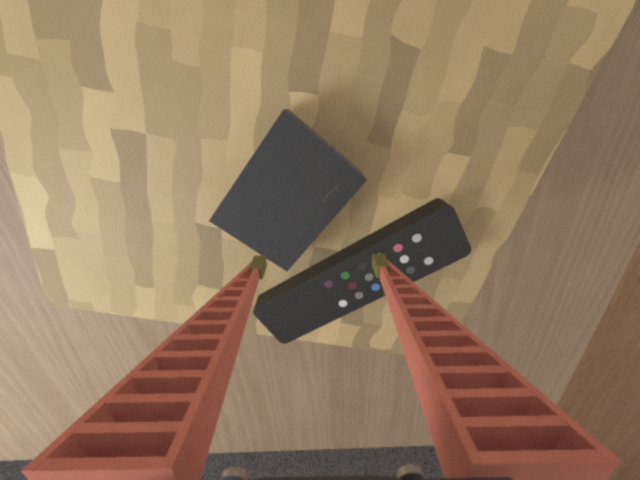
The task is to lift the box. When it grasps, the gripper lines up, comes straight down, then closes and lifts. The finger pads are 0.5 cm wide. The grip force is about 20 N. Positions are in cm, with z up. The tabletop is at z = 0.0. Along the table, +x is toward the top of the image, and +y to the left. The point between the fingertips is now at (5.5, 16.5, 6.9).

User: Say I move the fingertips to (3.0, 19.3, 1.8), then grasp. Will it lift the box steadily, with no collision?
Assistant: No

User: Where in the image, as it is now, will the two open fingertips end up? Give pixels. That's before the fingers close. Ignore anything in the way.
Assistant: (245, 256) and (323, 255)

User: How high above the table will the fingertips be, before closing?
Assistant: 1.8 cm

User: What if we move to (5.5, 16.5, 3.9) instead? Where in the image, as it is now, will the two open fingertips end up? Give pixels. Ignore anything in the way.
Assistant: (274, 238) and (364, 237)

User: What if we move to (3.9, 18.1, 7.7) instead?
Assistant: (239, 291) and (344, 290)

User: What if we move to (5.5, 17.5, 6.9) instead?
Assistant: (250, 260) and (355, 259)

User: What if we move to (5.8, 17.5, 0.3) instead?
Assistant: (267, 217) and (344, 216)
